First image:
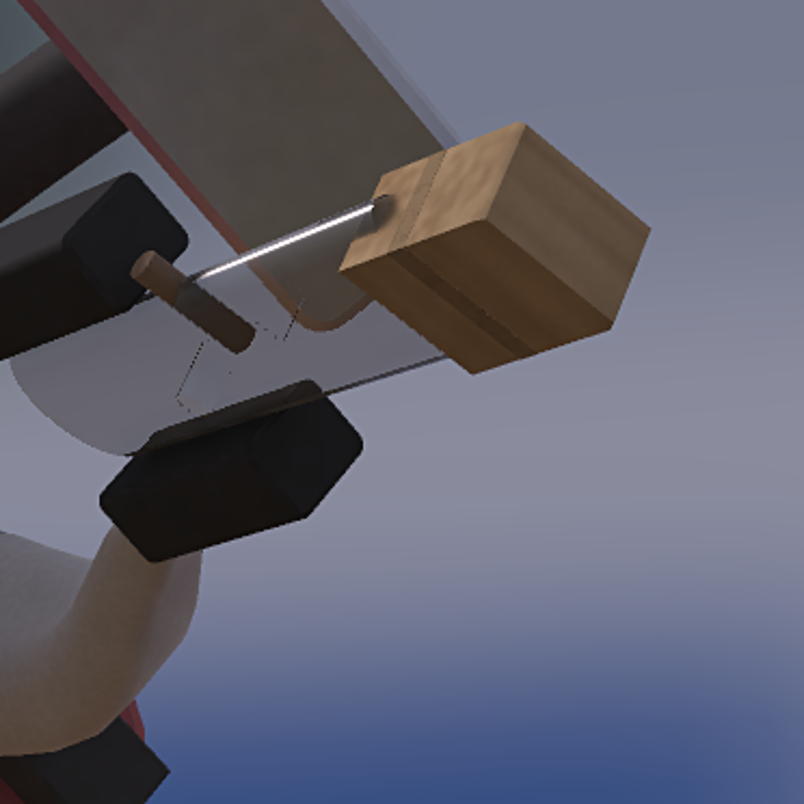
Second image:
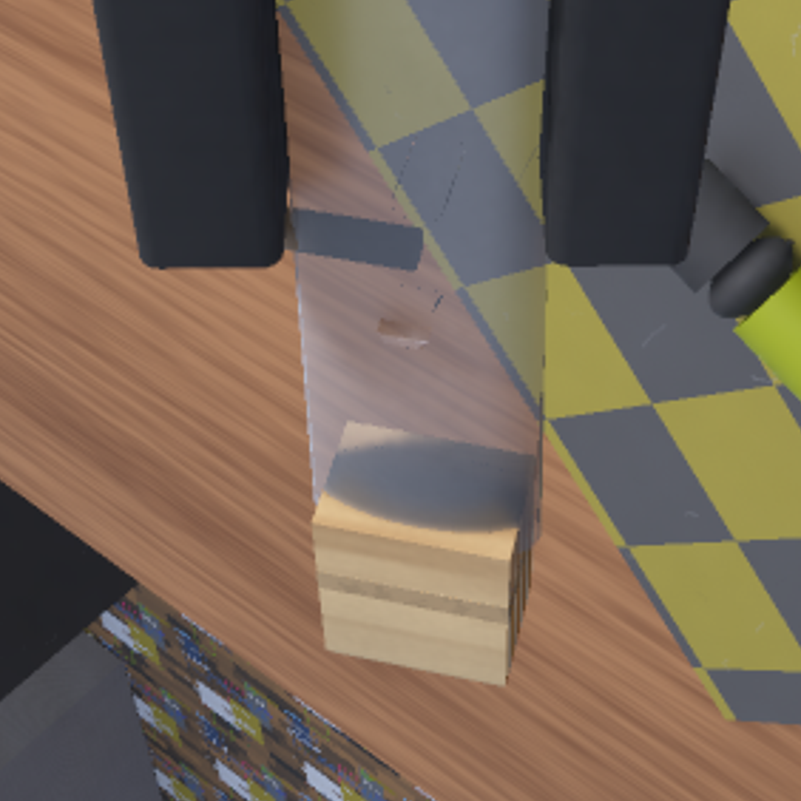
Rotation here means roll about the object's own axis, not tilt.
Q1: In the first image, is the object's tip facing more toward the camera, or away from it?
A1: Toward
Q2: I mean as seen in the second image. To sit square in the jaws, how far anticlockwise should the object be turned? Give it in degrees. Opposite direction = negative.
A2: 14.5
